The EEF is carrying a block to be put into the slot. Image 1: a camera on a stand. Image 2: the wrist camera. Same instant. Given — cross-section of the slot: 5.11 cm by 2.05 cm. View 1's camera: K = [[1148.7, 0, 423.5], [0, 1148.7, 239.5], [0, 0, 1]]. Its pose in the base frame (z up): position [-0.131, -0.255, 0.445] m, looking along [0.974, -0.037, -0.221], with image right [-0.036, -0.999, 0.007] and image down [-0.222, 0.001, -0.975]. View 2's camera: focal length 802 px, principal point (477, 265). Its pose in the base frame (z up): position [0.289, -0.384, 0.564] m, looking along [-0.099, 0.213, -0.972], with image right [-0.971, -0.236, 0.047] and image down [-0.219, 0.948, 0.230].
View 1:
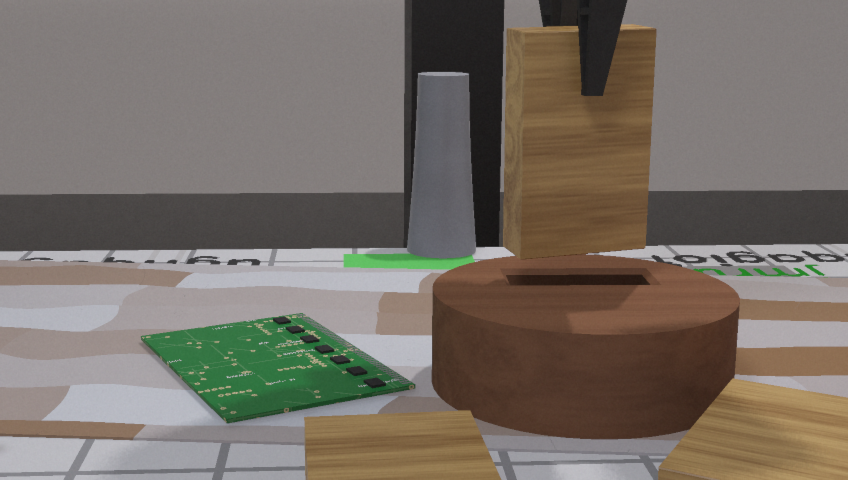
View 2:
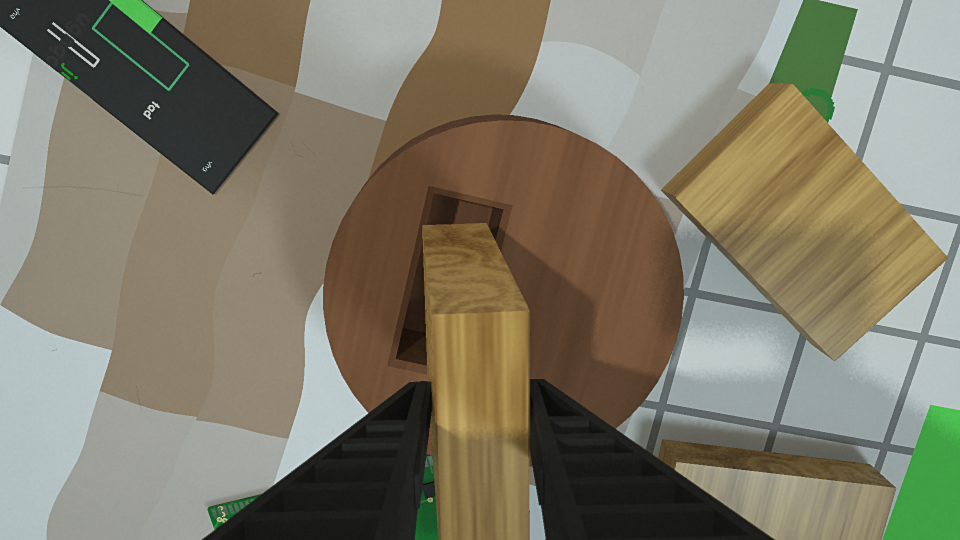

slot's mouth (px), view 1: (578, 276)
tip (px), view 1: (574, 248)
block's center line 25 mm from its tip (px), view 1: (576, 180)
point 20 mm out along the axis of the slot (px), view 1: (580, 222)
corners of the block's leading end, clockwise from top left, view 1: (502, 247), (623, 236), (645, 248), (520, 260)
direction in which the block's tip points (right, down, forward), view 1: [0.00, 0.96, 0.27]
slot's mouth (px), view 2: (448, 287)
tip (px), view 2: (456, 308)
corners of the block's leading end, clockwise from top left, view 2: (422, 224), (486, 222), (488, 387), (428, 390)
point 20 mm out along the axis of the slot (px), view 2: (449, 306)
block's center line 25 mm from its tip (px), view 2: (462, 339)
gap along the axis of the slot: 11.3 mm
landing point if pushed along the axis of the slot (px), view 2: (455, 297)
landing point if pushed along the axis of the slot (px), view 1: (572, 278)
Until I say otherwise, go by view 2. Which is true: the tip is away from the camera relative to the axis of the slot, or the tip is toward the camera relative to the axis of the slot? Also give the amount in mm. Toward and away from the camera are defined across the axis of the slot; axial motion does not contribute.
3.2 mm away
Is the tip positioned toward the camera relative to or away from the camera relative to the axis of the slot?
away
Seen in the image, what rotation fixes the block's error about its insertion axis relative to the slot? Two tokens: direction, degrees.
clockwise 15
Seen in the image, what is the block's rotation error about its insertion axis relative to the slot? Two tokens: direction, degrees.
anticlockwise 15
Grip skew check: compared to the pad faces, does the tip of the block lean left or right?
left
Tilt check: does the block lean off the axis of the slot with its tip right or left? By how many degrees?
2° left
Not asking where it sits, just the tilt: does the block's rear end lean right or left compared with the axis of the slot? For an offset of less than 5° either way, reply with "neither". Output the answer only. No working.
neither
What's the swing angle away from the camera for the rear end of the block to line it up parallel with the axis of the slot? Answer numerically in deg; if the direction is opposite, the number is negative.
-1
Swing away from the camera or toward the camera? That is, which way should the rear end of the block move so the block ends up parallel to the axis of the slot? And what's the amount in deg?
1° toward
